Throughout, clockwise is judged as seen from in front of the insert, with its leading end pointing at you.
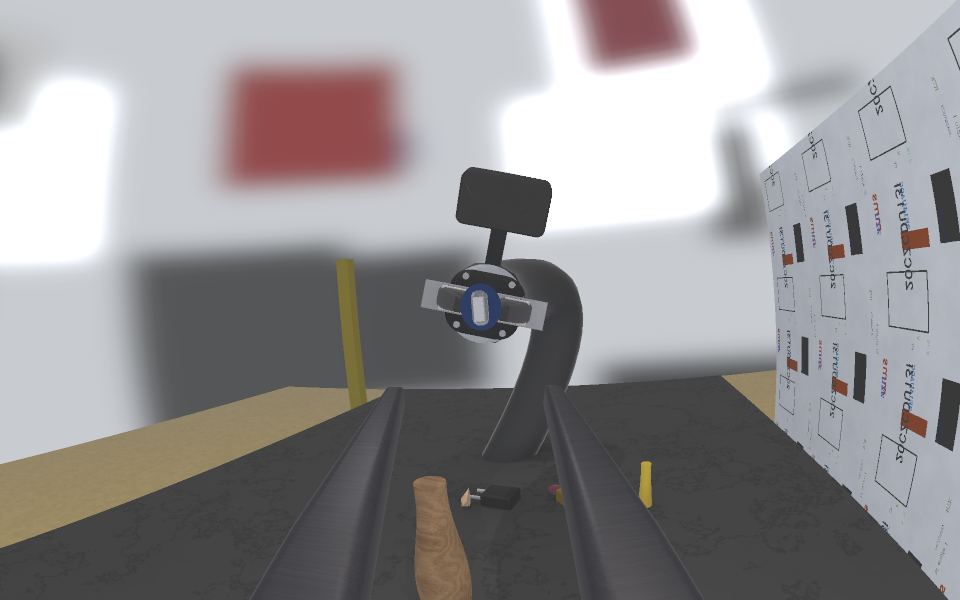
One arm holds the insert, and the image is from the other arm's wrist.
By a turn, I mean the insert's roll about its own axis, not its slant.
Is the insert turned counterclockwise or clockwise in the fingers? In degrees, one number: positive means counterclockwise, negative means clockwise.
15.9
